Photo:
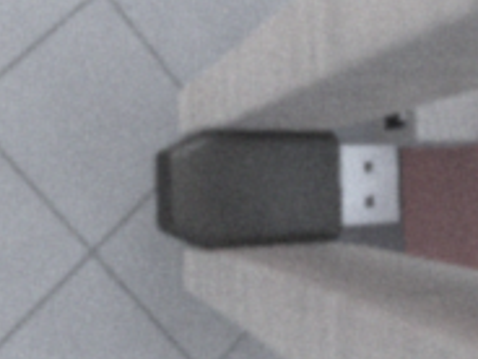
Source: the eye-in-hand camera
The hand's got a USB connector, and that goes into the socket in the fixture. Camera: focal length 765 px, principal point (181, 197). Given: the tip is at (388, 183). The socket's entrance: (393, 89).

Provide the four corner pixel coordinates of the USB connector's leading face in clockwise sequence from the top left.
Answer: (378, 146), (397, 144), (399, 222), (380, 221)
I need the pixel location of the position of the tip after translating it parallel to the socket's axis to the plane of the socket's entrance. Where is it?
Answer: (389, 183)
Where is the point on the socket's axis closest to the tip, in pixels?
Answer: (392, 89)
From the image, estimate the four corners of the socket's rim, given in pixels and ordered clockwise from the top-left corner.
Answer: (382, 52), (402, 46), (405, 127), (384, 130)
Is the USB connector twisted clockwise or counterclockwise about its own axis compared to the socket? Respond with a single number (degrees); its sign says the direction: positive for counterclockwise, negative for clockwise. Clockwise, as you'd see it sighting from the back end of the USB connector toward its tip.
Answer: 0
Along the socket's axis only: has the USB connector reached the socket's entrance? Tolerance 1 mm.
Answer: yes
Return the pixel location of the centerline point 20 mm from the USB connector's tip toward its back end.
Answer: (280, 187)
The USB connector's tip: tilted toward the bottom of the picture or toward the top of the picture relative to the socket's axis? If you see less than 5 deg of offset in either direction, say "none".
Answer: none
